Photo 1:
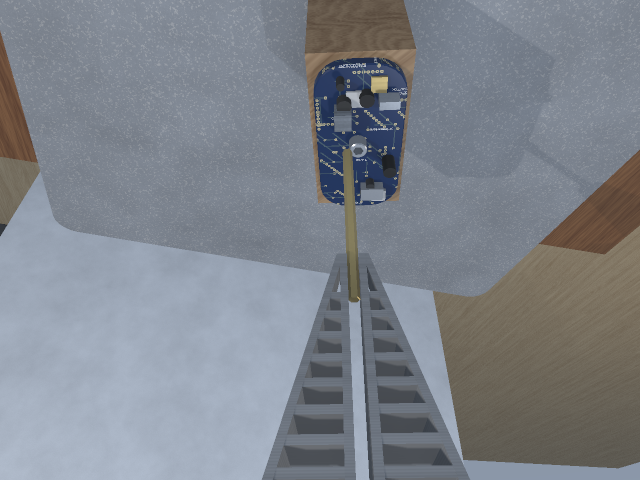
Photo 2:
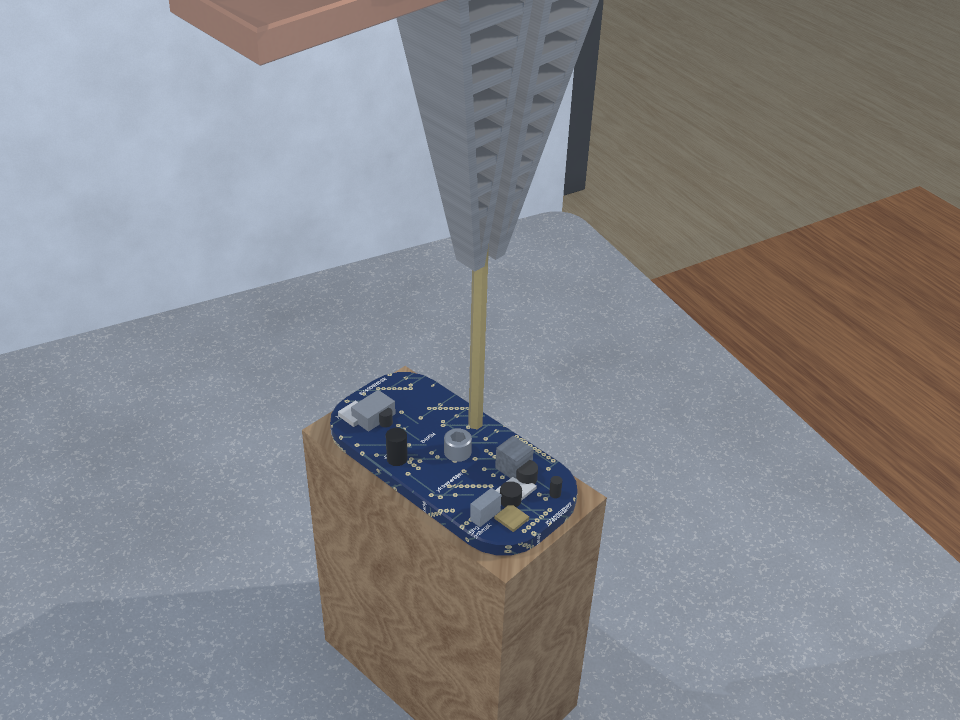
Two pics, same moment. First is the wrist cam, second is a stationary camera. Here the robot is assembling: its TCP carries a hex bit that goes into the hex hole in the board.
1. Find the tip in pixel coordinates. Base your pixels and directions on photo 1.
x=347, y=151
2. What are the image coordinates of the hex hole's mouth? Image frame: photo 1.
x=358, y=151
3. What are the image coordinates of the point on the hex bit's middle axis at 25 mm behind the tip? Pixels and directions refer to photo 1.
x=349, y=195
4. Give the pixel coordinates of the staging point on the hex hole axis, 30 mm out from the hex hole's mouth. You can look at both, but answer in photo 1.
x=362, y=204
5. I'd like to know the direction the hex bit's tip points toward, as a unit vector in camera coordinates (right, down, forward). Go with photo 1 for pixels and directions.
[-0.01, -0.78, 0.63]
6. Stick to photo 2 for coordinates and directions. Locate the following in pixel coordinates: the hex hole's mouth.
x=458, y=436
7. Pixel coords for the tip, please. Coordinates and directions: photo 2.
x=475, y=425
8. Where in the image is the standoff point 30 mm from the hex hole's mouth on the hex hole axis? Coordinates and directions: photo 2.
x=459, y=349
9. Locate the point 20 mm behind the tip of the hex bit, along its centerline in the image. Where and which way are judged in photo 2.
x=477, y=368
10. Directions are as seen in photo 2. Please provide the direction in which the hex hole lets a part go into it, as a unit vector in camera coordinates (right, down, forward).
[-0.03, 0.77, 0.64]
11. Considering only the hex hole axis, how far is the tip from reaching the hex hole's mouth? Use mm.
2.6 mm
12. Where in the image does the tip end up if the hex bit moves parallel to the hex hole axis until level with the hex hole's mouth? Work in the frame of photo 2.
x=475, y=432
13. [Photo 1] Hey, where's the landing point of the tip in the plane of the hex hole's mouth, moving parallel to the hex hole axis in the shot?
x=347, y=147
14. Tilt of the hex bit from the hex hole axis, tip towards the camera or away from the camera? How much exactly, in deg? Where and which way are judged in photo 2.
0 deg
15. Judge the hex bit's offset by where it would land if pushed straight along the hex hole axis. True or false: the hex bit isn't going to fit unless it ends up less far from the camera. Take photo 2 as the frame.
True
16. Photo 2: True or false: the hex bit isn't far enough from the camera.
False
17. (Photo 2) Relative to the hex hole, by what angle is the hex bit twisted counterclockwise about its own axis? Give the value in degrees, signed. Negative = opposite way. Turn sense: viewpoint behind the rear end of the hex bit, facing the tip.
-1
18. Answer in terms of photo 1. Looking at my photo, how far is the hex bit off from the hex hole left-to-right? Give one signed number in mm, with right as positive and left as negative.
-4.4 mm
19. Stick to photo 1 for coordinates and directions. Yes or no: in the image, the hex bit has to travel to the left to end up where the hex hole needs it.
No
